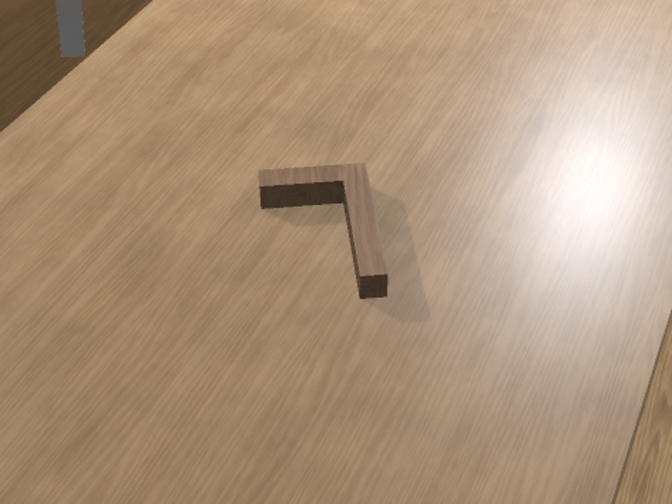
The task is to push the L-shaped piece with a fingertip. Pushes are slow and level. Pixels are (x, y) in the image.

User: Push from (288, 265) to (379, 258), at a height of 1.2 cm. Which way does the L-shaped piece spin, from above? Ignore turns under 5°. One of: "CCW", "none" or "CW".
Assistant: CCW
